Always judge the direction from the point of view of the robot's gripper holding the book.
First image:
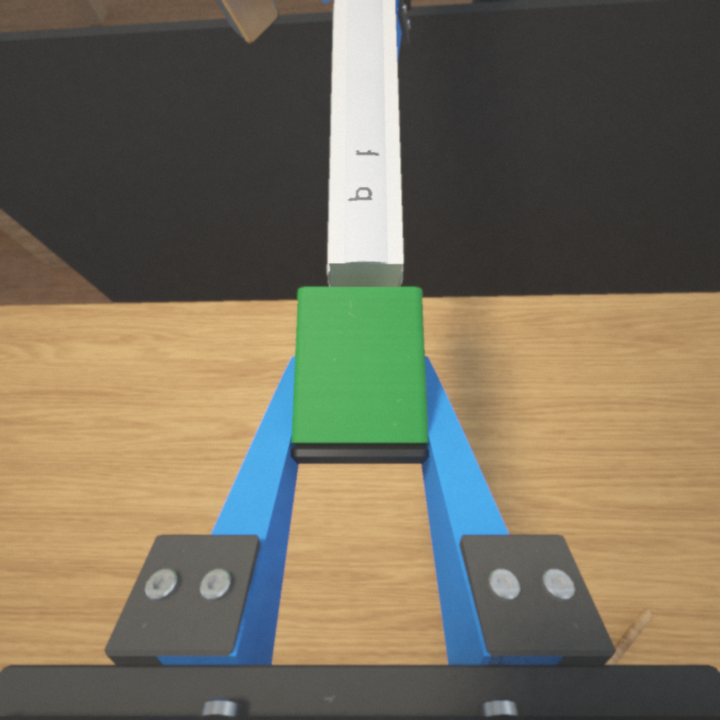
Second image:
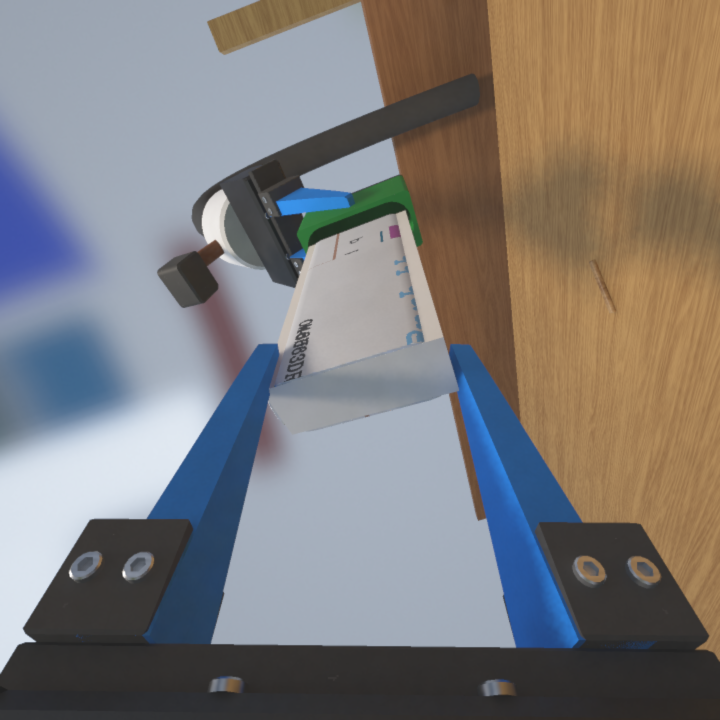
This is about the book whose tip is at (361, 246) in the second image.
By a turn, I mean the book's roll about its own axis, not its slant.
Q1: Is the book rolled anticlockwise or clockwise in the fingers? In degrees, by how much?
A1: 21° anticlockwise
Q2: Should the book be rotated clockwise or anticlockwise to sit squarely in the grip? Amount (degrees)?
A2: 21° clockwise
